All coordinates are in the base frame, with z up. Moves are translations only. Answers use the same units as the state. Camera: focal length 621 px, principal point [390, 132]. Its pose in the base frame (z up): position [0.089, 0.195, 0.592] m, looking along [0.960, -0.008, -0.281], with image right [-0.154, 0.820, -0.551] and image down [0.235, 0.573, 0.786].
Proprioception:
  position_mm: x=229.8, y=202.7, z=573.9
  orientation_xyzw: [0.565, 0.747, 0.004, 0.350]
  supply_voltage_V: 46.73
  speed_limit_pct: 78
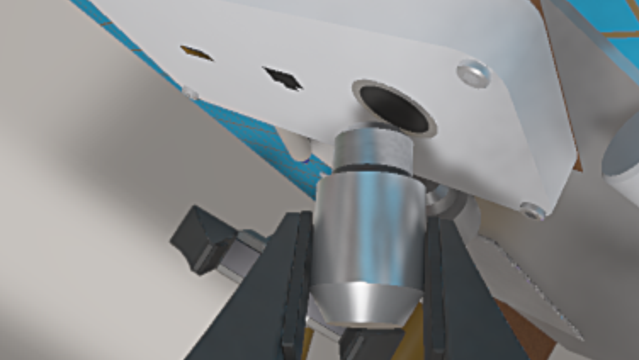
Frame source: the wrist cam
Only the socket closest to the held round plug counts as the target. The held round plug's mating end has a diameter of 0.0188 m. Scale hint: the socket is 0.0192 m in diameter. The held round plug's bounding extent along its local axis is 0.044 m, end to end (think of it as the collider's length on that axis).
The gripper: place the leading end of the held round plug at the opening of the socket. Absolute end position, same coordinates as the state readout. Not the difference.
x=228.6, y=203.5, z=566.9
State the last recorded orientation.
[0.565, 0.747, 0.004, 0.350]
